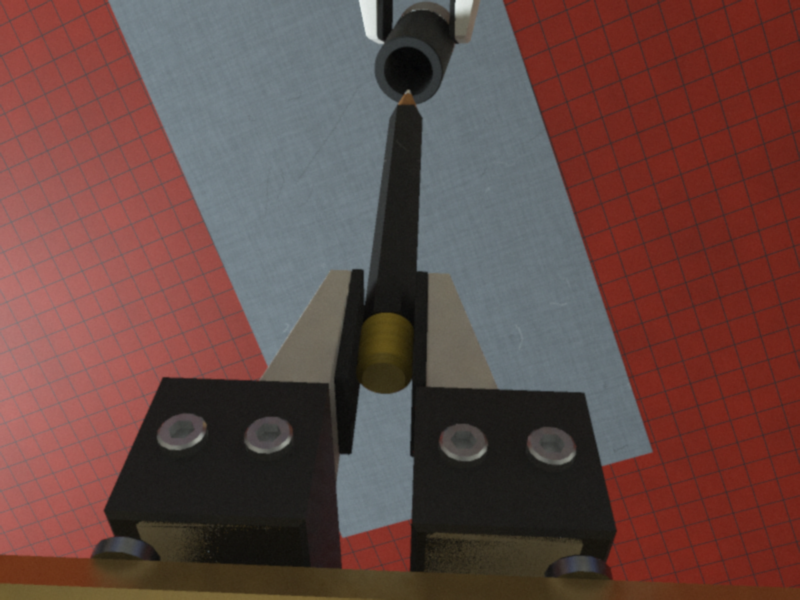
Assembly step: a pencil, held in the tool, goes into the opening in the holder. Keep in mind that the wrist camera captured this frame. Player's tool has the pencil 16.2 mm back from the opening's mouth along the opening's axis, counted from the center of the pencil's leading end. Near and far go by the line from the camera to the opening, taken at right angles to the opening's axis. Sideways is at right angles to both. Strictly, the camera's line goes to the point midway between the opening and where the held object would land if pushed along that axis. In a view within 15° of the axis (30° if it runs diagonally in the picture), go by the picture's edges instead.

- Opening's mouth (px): (408,71)
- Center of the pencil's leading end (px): (408,91)
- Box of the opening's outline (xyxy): [383, 46, 432, 95]
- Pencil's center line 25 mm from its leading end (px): (404,132)
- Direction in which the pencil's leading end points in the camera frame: [0.04, -0.61, 0.79]
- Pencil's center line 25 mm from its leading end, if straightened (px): (390,131)
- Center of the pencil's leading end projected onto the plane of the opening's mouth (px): (418,69)
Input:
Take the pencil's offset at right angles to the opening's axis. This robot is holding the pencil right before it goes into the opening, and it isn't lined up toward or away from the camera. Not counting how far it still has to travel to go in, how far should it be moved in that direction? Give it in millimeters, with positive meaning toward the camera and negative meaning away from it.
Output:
-1.8 mm
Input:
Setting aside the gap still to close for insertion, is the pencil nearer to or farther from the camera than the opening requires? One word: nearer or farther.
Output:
nearer
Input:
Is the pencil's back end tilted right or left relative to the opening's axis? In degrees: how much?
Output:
7.2 degrees right
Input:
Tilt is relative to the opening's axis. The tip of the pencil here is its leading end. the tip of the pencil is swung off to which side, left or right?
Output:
left
